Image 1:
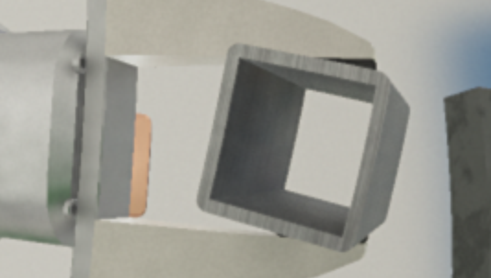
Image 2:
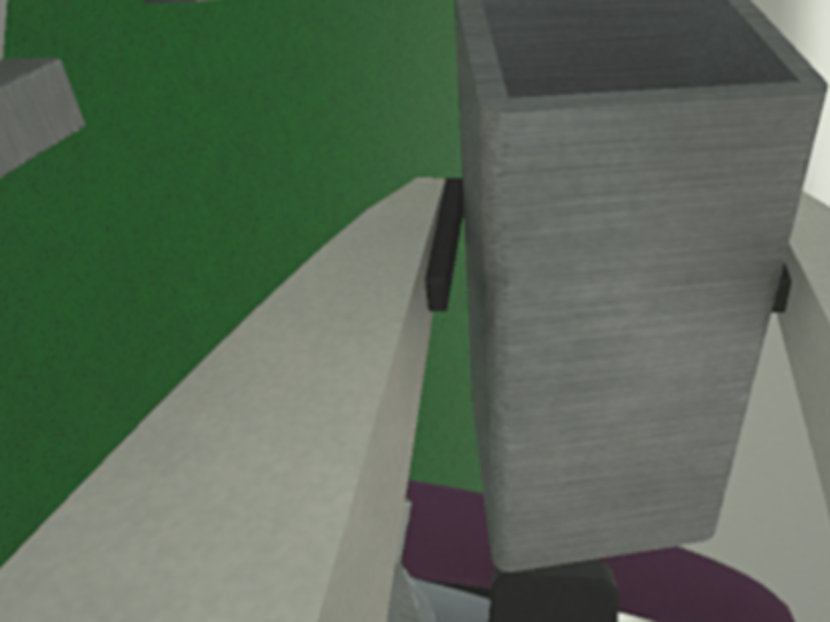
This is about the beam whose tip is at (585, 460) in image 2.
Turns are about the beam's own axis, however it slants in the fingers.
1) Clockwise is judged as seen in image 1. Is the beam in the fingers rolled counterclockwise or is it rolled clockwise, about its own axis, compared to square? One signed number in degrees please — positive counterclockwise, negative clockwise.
-10
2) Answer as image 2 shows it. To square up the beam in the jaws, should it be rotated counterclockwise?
no
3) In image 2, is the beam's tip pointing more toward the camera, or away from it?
away
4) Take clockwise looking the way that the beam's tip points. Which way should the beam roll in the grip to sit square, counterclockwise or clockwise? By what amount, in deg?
clockwise, 10 degrees
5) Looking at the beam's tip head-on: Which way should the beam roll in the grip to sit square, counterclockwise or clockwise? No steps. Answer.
counterclockwise
